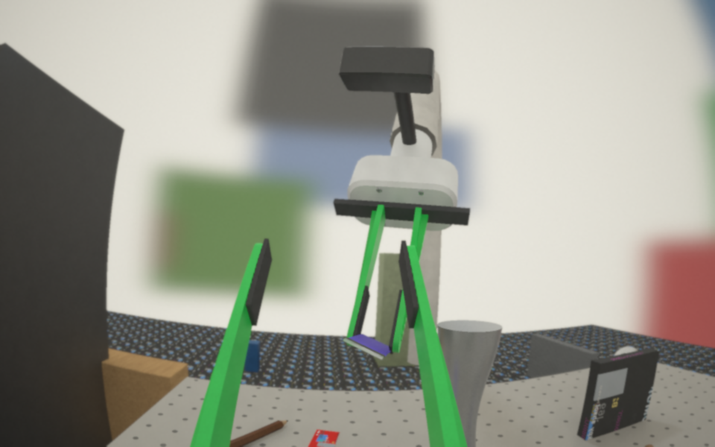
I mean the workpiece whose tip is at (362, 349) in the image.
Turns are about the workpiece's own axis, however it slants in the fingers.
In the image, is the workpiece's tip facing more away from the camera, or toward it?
toward
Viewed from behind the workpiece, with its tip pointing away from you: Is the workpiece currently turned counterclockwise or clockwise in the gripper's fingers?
counterclockwise
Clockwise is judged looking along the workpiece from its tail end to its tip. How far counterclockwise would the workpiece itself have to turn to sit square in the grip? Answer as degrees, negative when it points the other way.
-17
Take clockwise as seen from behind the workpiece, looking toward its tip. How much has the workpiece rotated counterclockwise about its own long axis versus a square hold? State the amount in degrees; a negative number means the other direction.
17
